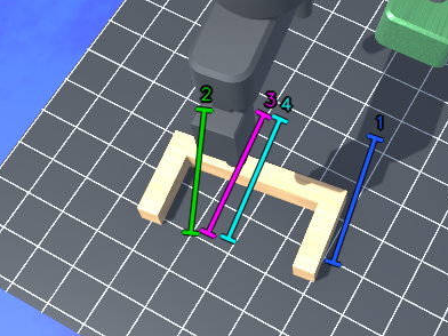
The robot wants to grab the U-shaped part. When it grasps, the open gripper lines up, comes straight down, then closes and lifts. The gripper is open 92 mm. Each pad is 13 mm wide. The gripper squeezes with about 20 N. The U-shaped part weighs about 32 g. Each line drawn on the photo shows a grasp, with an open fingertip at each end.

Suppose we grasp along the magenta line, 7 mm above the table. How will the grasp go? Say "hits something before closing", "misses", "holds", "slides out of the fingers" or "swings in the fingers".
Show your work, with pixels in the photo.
Open fingertips: [207, 233] and [263, 114]
Way in: clear.
The fingers overlap it by 10 mm from their tips.
Width at the pads: 13 mm
Once gripped, the pads press on it head-on.
Weight: about 32 g
Center of mass: [249, 191], 18 mm horizontally from the middle of where it's gripped
The pads can hold that.
Answer: holds
